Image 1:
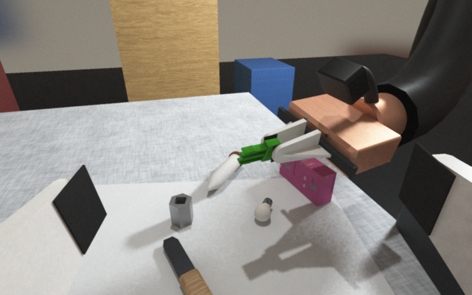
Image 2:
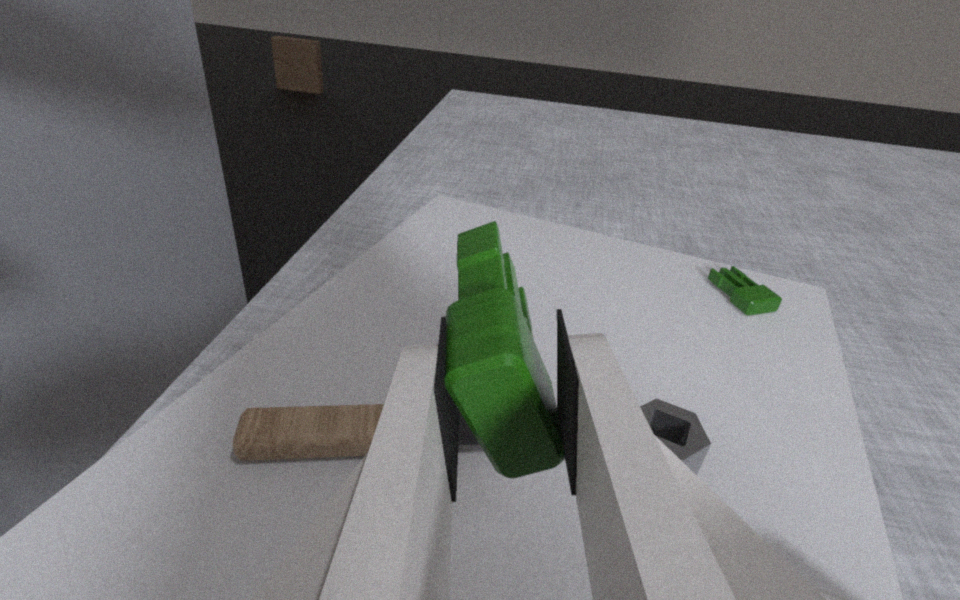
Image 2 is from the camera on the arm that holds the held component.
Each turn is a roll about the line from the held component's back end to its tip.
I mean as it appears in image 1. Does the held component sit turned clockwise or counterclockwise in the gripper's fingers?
clockwise
